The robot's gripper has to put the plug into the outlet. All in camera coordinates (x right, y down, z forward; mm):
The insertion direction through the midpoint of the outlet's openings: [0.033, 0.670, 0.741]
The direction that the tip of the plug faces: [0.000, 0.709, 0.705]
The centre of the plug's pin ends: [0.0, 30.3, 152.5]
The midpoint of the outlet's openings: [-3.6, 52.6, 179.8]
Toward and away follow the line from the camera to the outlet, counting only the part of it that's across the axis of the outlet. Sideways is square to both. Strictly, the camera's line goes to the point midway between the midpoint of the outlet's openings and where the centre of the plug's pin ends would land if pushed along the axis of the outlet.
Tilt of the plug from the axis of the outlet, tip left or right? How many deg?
left, 2°

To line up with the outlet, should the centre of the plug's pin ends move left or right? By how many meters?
left, 0.0046 m

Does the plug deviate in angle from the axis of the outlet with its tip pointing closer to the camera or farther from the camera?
closer

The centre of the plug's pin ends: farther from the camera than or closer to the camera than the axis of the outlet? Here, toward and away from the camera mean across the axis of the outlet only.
closer
